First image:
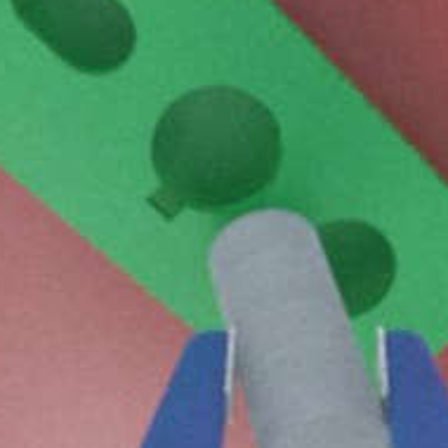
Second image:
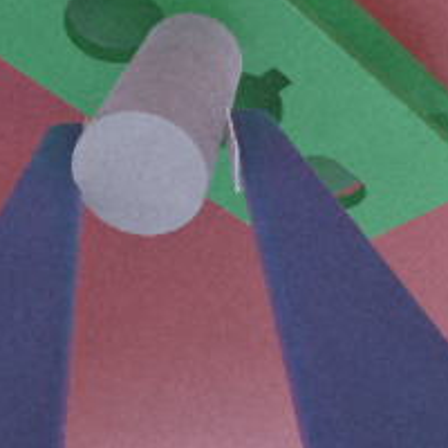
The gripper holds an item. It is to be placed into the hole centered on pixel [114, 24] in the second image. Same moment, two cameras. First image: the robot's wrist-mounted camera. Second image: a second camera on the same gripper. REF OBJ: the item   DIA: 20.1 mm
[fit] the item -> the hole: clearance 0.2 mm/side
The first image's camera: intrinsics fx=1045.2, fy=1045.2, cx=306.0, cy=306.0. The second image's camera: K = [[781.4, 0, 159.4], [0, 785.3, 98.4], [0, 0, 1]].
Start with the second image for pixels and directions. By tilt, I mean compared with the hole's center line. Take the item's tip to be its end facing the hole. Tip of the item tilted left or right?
Right
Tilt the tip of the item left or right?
Left
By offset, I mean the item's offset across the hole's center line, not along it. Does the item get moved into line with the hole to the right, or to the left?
left
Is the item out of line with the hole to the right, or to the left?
right
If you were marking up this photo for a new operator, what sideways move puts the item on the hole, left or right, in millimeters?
Left, 15.9 mm
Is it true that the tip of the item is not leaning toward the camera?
Yes
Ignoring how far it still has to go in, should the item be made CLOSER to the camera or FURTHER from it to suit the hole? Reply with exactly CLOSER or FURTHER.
CLOSER
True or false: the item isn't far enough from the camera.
False
